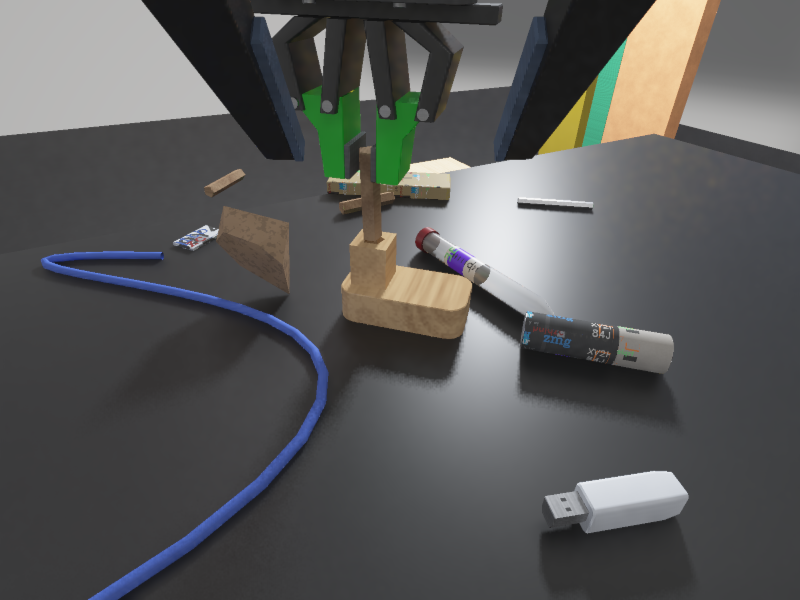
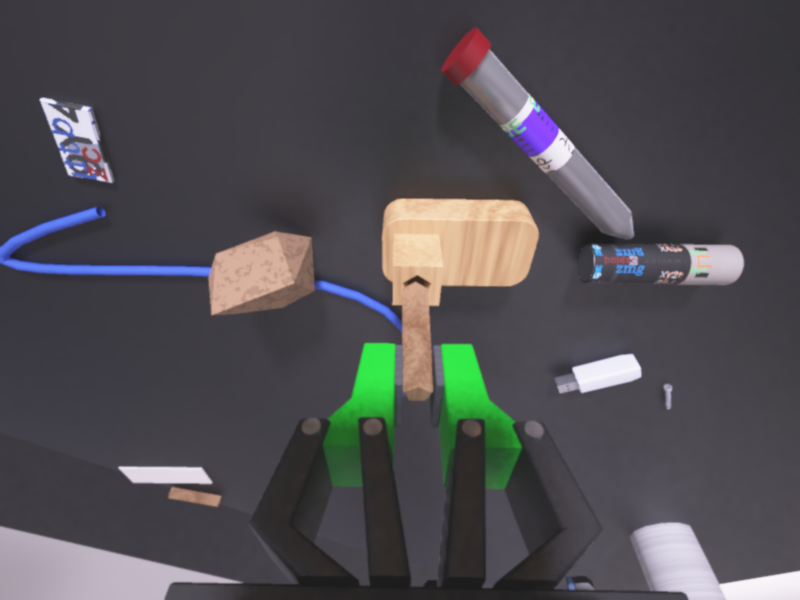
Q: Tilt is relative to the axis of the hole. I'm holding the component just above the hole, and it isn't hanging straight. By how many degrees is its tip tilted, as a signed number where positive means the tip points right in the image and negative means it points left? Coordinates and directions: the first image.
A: 2°
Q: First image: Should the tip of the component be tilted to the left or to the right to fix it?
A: The tip should be tilted to the left.
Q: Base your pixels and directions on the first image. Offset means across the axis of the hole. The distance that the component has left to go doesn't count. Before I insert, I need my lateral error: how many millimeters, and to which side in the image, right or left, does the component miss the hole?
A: 0.9 mm, left
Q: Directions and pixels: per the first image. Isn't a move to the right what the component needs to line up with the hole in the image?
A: Yes
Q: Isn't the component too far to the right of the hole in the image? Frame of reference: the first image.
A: No
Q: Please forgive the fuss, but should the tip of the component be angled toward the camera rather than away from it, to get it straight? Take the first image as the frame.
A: Yes
